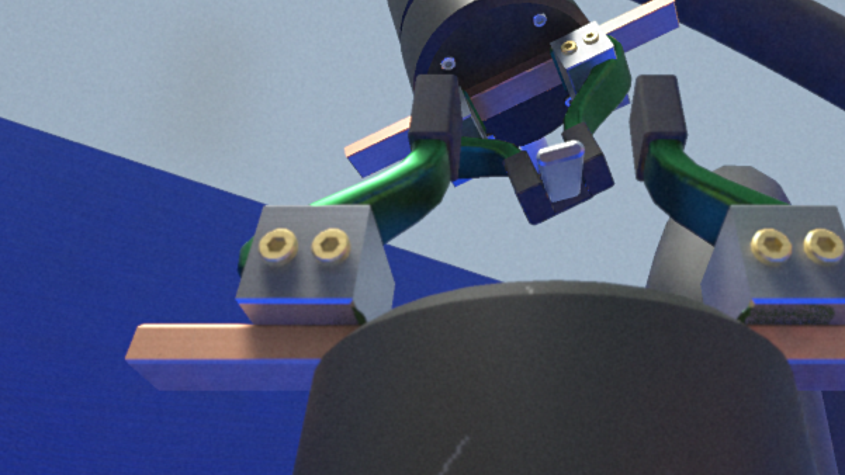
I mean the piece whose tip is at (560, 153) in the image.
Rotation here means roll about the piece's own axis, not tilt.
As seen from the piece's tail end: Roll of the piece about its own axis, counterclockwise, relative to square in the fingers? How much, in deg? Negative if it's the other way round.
+11

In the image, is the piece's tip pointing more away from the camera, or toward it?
Toward
